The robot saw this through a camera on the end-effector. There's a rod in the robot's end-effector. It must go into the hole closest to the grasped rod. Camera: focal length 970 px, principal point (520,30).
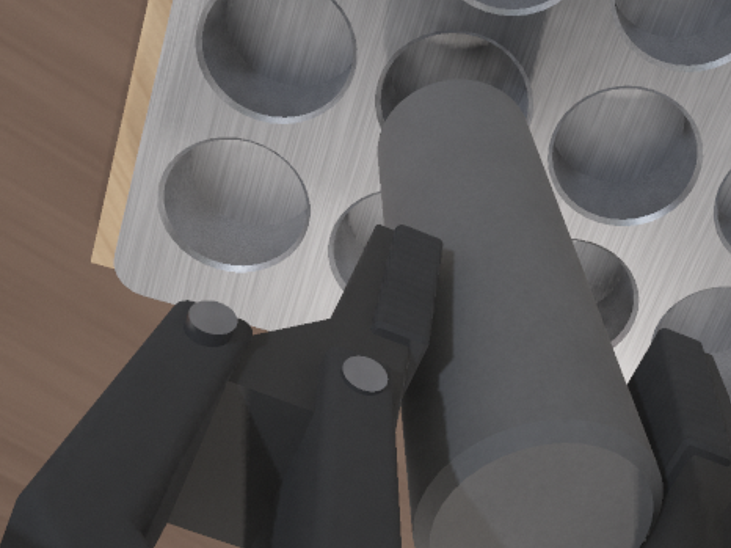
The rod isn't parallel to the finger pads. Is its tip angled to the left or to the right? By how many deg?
left, 11.7°
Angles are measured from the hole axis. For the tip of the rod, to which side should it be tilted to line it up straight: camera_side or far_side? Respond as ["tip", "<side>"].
["tip", "far_side"]
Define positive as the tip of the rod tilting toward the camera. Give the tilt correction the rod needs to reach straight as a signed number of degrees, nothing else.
-3.3
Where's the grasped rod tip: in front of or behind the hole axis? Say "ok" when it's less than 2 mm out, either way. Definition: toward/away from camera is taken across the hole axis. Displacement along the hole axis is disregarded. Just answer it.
behind
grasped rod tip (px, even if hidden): (453,143)
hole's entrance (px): (454,105)
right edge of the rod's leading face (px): (518,147)
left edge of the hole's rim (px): (380,93)
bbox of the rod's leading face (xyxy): [386, 83, 519, 200]
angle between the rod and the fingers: 11.7°
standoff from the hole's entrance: 9.0 mm
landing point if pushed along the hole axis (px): (456,122)
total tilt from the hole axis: 11.7°
